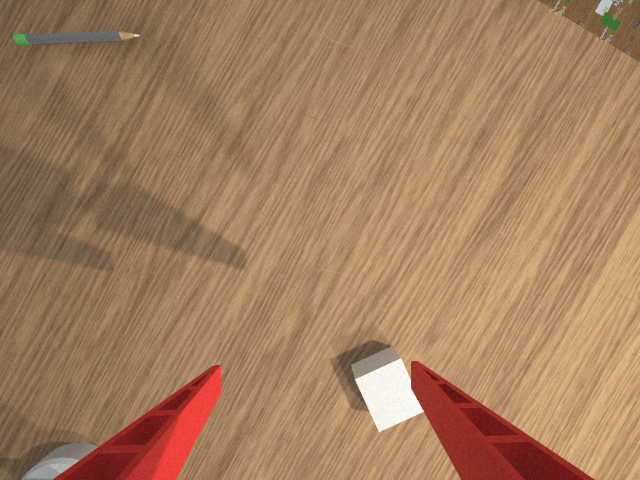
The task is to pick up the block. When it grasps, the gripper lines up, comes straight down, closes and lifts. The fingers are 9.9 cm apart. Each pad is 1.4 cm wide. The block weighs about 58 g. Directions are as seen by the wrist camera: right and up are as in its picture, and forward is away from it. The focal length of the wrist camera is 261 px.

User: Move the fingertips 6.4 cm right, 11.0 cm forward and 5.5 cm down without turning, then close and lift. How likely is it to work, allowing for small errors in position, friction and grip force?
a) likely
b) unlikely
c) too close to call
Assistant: a

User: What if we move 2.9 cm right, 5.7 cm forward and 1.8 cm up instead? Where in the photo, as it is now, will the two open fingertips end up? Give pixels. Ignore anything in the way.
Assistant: [289, 313] and [422, 310]

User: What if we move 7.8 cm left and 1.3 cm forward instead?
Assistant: [92, 366] and [267, 363]

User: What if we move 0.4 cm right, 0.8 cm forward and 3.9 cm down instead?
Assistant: [233, 442] and [412, 438]

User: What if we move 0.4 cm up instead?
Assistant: [220, 370] and [410, 366]

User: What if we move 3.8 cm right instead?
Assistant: [294, 378] and [483, 374]

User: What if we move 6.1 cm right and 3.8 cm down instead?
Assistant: [339, 451] and [527, 446]

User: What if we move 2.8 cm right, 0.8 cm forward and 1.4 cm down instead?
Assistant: [278, 396] and [456, 392]

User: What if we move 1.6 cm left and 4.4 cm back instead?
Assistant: [128, 445] and [409, 438]
